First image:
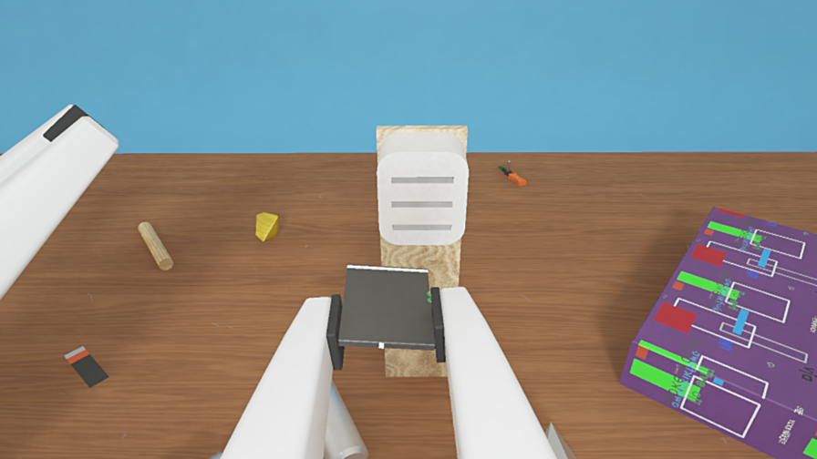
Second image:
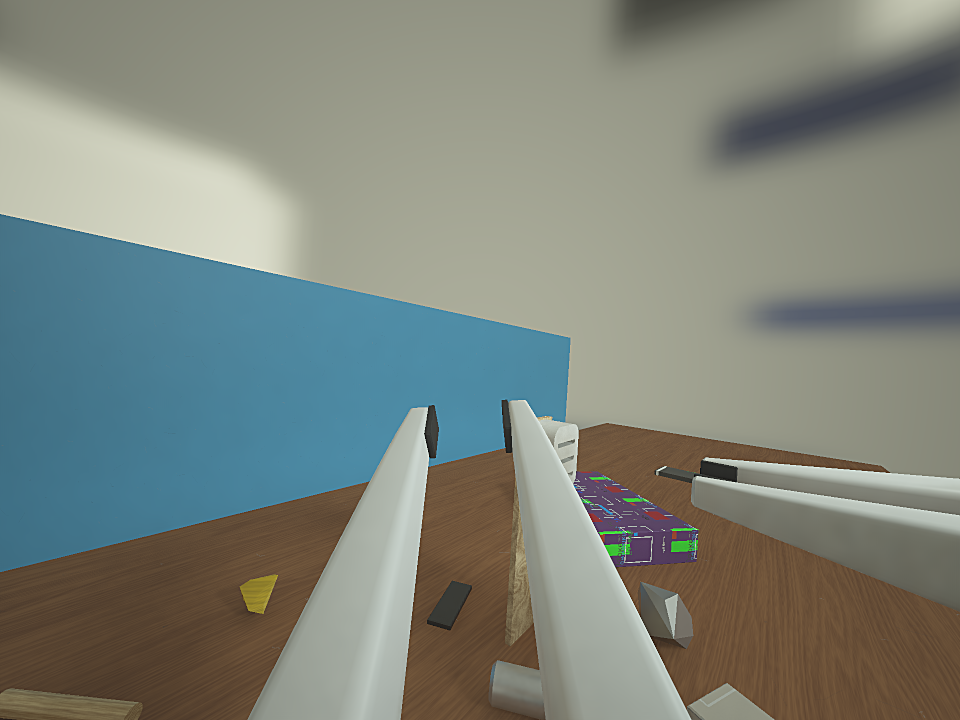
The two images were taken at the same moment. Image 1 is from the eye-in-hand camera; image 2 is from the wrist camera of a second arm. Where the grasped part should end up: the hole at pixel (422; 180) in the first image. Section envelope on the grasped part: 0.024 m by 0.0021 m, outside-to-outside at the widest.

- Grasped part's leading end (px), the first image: [387, 268]
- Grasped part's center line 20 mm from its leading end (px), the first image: [387, 313]
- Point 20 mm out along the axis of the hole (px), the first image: [423, 204]
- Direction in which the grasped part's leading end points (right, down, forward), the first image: [-0.02, -0.53, 0.85]
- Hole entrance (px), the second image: [566, 443]
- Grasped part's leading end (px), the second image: [659, 469]
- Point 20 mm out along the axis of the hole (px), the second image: [596, 449]
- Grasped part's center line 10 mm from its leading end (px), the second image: [680, 474]
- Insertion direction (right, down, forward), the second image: [-0.77, -0.04, 0.63]
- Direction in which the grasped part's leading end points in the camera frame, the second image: [-0.79, -0.06, 0.61]
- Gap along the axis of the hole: 58.4 mm
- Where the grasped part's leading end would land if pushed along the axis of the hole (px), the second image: [558, 447]
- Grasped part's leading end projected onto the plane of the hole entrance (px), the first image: [393, 182]
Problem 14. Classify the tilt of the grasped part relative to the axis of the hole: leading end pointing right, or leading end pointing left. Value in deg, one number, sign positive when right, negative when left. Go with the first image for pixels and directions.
-2
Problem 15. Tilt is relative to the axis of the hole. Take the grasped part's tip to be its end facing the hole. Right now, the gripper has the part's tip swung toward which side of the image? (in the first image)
Left
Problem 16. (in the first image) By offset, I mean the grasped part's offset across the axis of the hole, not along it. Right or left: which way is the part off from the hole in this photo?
It's off to the left.
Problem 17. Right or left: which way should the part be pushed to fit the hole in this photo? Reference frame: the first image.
It should be pushed to the right.
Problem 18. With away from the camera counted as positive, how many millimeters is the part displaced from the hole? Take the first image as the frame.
1.4 mm
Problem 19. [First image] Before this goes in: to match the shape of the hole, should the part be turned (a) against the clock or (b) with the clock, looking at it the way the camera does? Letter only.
a
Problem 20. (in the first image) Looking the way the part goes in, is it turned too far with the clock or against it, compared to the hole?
With it
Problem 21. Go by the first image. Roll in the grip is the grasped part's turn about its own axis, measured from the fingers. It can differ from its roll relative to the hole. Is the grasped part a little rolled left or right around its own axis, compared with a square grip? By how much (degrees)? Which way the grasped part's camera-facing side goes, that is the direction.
9° right
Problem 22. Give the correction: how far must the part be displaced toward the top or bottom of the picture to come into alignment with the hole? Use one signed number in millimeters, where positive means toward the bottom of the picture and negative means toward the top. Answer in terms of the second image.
-3.7 mm
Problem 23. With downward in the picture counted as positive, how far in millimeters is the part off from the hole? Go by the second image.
+3.7 mm
